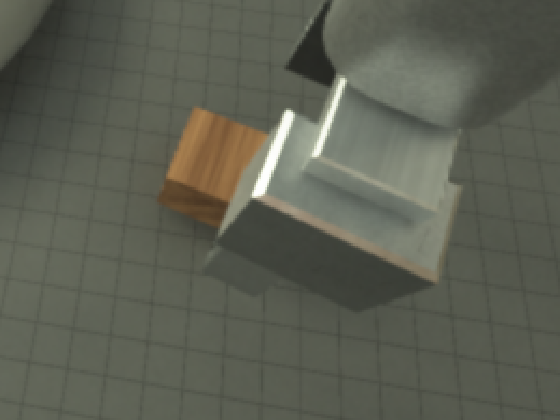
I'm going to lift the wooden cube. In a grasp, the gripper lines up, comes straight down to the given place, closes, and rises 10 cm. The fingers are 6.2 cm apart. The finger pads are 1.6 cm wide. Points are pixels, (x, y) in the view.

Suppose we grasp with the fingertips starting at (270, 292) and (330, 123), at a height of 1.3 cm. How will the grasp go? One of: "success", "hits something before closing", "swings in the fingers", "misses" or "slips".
misses
